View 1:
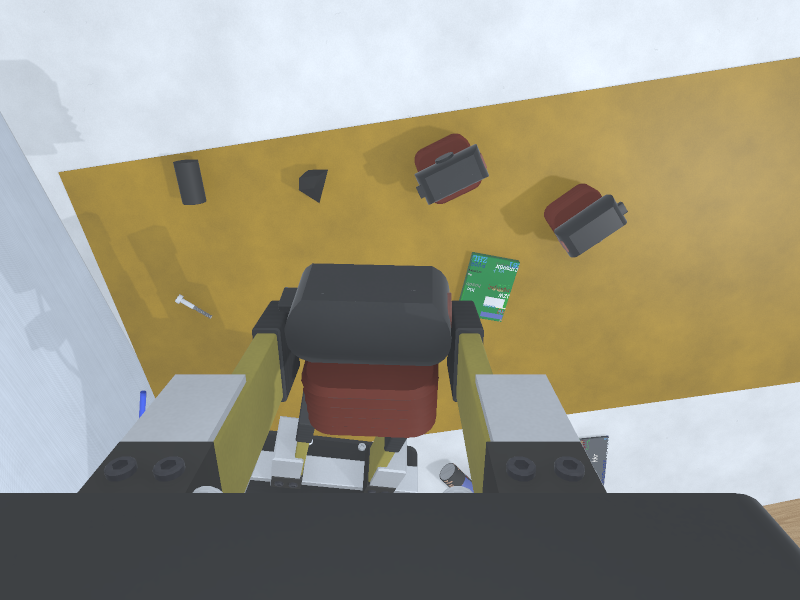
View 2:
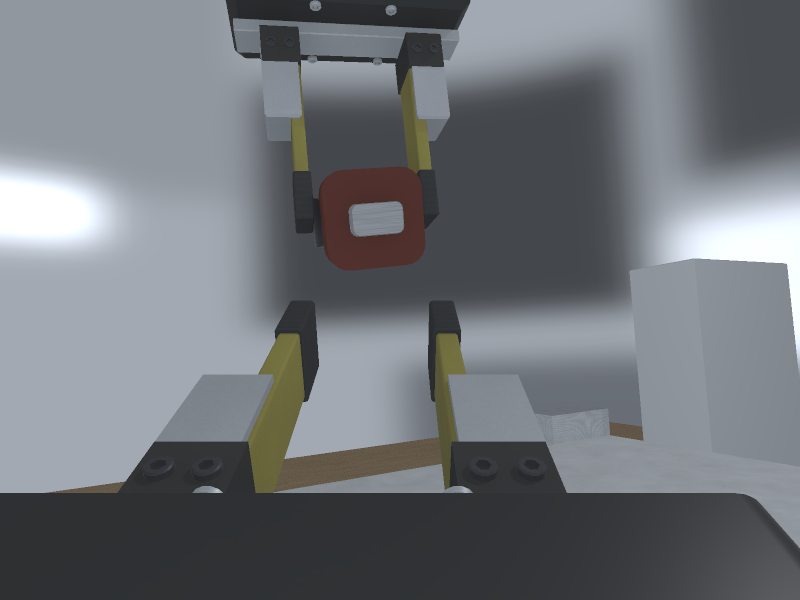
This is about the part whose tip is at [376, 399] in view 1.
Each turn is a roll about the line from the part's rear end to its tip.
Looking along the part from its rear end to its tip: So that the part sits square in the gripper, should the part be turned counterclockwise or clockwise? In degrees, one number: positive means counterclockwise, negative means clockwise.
3

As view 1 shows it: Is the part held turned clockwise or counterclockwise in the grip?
clockwise
